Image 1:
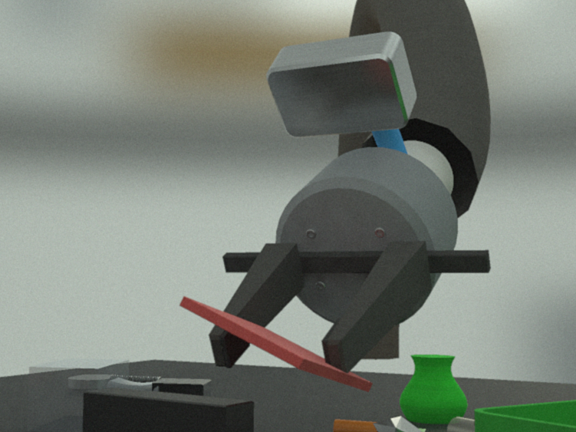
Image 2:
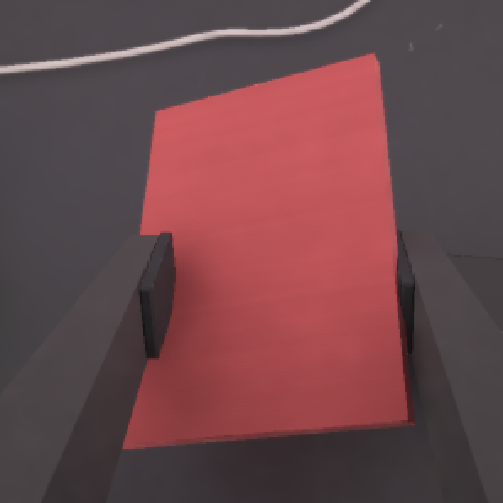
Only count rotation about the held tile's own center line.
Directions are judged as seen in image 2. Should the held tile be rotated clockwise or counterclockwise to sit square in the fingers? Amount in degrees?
Clockwise, 22 degrees

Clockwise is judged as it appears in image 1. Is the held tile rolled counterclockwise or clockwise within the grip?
Clockwise
